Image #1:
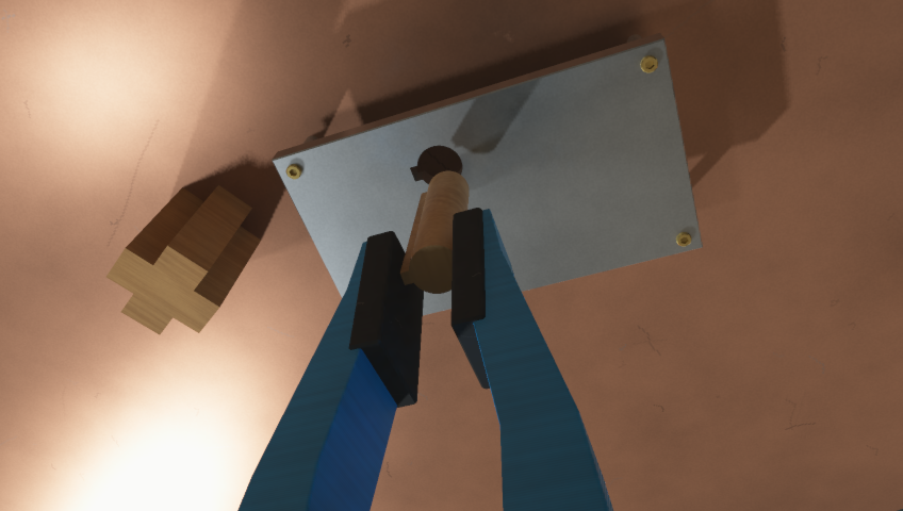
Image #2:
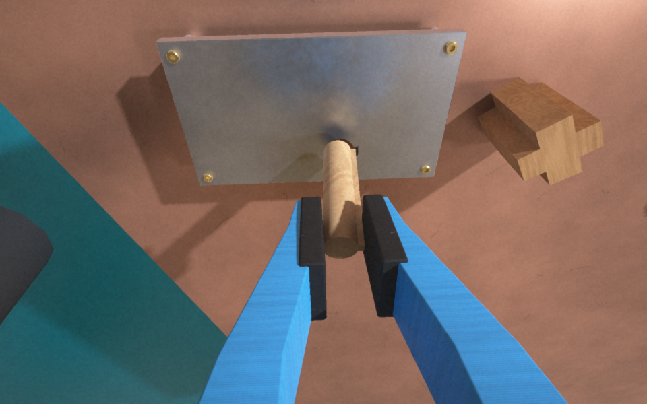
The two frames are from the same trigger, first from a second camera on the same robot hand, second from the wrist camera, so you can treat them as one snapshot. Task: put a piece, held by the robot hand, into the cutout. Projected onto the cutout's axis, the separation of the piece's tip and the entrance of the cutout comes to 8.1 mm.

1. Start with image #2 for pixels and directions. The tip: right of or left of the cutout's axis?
Left
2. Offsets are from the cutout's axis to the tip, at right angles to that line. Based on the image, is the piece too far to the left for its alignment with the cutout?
Yes
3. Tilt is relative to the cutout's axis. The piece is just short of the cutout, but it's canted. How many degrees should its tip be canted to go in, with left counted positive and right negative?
+4°
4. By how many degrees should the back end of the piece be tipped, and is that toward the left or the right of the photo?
4°, toward the right.
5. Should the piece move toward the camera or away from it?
away
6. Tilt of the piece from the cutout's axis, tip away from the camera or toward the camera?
Toward
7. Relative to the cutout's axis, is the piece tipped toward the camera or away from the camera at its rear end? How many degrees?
Away, 5°
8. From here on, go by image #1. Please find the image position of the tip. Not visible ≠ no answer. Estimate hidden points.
[448, 190]
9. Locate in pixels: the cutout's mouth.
[439, 166]
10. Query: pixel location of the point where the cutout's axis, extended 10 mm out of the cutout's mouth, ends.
[437, 180]
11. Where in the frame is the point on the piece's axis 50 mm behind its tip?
[437, 260]
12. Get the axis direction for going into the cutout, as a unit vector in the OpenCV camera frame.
[0.05, -0.51, 0.86]
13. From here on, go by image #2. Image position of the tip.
[337, 151]
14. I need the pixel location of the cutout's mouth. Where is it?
[339, 151]
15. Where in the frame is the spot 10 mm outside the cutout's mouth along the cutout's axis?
[341, 162]
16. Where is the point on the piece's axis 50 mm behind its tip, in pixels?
[340, 236]
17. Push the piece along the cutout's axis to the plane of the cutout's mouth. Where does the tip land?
[336, 142]
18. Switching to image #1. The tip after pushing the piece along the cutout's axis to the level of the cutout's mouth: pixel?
[450, 179]
